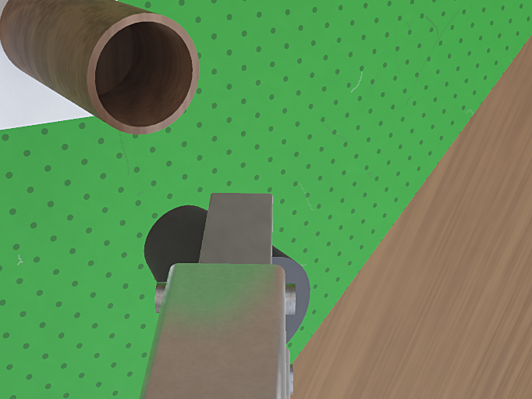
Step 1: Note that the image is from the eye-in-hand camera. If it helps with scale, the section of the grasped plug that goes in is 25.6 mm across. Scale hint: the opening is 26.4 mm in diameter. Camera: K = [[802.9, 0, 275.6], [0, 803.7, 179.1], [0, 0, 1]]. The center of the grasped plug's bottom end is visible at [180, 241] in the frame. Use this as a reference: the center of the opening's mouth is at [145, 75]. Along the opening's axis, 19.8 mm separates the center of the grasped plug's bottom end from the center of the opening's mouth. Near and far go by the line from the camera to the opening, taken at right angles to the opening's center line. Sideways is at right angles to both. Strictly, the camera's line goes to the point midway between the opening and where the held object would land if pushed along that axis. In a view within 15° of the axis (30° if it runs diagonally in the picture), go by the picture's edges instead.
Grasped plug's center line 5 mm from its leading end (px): [190, 250]
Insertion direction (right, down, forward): [-0.56, -0.30, 0.77]
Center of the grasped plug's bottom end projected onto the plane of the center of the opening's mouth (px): [144, 214]
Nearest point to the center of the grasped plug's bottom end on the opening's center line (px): [183, 92]
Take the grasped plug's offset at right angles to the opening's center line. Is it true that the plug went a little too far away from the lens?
Yes
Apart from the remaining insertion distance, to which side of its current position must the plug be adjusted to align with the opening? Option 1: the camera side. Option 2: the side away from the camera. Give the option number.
1
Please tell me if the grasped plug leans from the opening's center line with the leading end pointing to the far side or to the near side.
Near side
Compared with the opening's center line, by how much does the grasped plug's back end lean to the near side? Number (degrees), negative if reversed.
-4
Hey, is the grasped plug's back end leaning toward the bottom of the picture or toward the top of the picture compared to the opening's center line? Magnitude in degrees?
4° down
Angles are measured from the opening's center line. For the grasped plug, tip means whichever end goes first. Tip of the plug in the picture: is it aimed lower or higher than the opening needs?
higher
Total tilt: 5°
